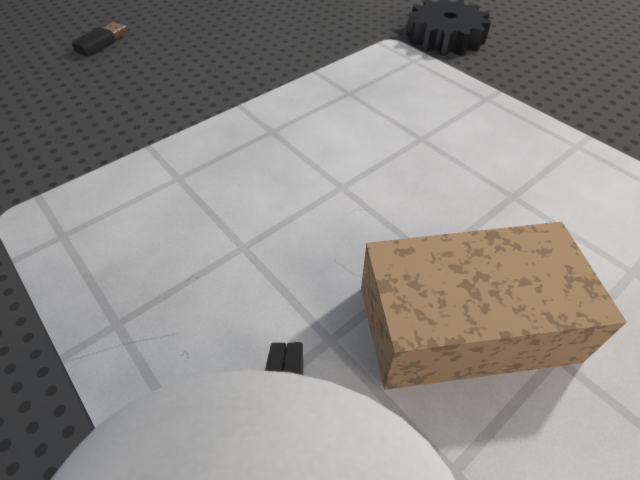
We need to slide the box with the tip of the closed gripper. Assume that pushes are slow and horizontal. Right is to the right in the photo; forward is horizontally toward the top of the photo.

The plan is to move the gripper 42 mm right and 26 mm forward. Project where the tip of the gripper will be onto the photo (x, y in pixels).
(410, 287)

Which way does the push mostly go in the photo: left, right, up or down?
right

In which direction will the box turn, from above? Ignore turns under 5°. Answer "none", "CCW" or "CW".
CW

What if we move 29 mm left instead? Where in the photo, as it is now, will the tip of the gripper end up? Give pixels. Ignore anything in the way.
(194, 357)

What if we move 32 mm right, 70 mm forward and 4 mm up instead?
(374, 191)
